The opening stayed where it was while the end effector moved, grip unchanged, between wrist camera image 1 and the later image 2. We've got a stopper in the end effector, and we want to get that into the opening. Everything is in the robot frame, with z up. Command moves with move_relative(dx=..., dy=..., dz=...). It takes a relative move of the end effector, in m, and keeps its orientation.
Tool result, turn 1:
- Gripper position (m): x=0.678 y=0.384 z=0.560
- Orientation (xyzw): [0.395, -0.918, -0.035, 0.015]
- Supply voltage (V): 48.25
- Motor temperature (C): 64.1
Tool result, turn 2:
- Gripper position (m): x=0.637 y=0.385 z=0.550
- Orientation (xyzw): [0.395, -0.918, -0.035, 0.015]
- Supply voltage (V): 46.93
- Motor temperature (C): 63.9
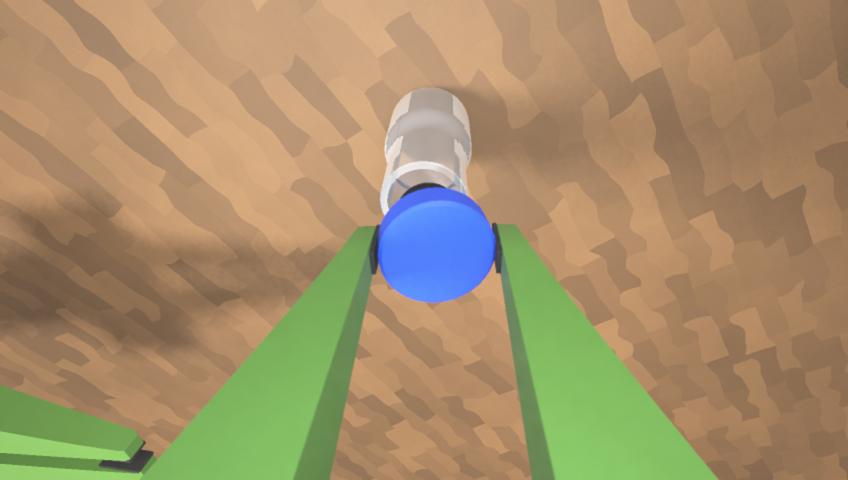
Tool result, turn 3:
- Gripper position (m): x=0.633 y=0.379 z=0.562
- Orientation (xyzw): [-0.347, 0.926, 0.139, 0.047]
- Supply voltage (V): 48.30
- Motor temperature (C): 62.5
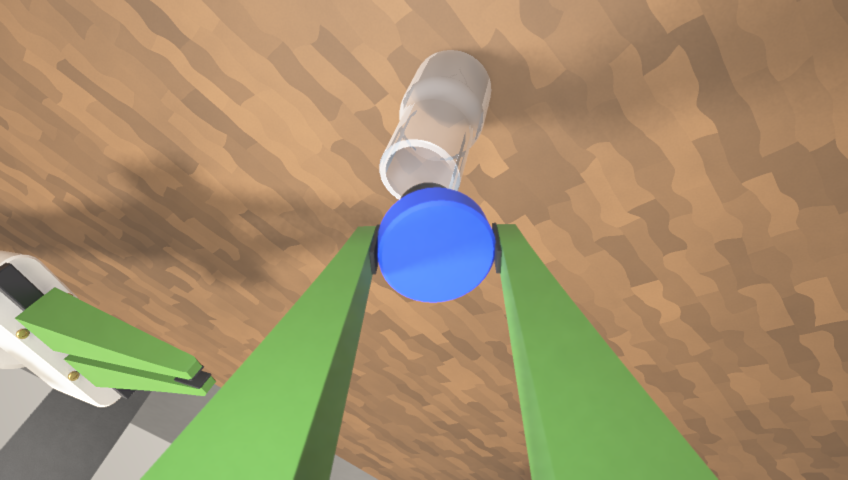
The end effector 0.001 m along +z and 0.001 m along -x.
move_relative(dx=-0.001, dy=0.000, dz=0.001)

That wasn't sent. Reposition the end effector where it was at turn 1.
move_relative(dx=0.045, dy=0.005, dz=-0.002)

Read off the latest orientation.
[-0.347, 0.926, 0.139, 0.047]
